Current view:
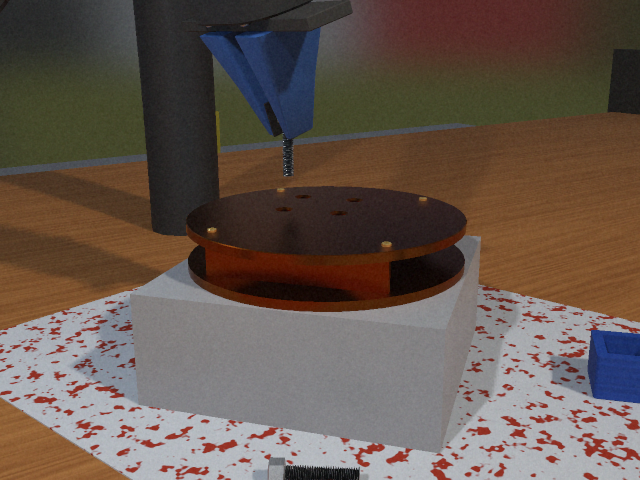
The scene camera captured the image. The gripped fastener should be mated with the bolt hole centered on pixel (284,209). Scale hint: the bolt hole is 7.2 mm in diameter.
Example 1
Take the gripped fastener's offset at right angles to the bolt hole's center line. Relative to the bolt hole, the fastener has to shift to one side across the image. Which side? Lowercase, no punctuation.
left

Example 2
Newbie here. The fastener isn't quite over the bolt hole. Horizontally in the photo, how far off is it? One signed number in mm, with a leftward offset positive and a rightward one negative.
-2.4 mm

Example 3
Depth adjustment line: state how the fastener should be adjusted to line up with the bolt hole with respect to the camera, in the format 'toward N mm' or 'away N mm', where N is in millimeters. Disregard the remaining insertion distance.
toward 24.4 mm

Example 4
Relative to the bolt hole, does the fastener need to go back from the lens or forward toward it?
Forward toward the lens, 24.4 mm.
